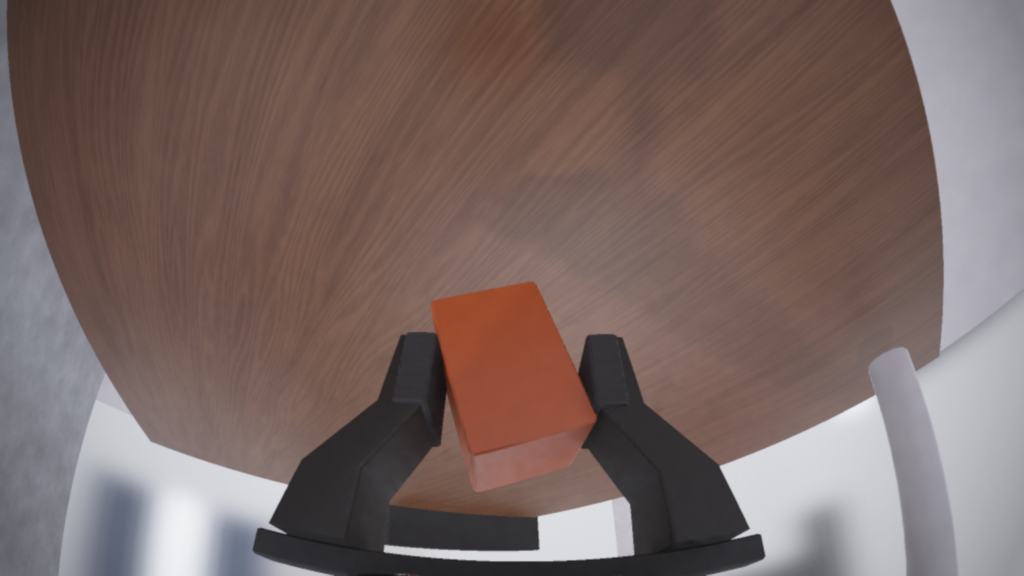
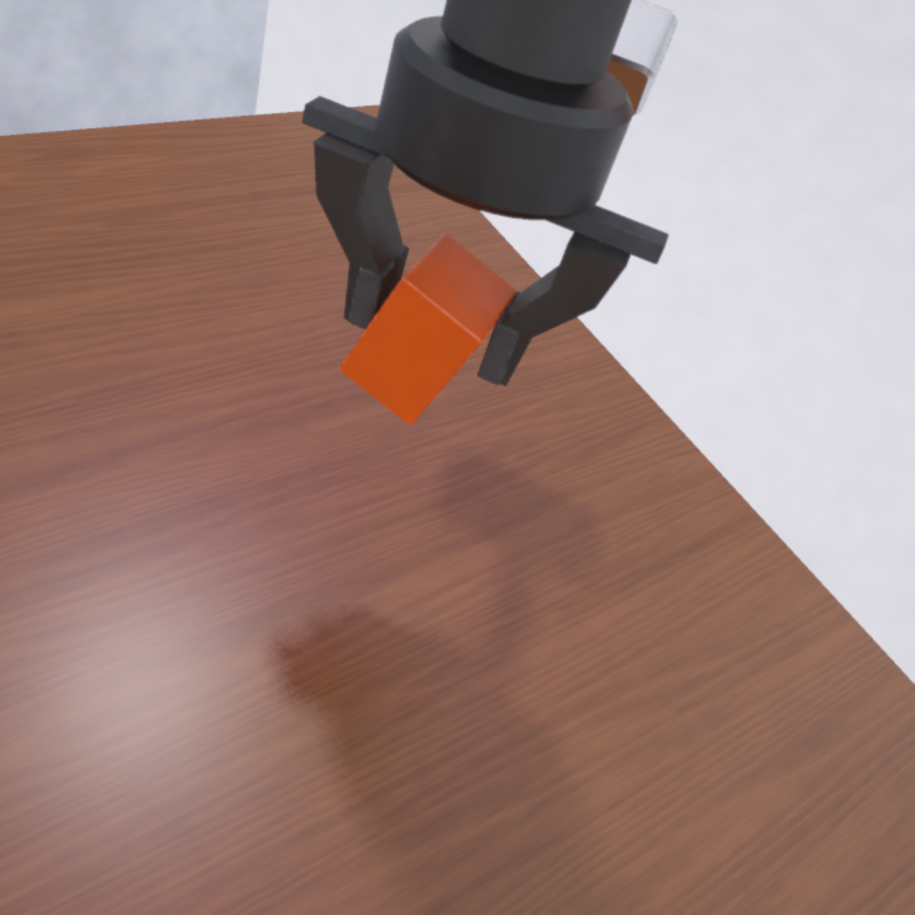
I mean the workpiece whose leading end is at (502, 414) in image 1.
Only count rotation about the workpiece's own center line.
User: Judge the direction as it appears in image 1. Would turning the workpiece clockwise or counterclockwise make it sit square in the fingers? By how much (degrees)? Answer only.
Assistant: clockwise, 18°

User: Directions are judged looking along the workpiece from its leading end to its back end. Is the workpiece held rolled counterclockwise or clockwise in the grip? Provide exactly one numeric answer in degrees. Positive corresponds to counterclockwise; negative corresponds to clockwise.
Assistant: -18

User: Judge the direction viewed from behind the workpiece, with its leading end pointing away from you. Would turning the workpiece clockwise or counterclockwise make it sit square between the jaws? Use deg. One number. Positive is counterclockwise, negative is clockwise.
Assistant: -18
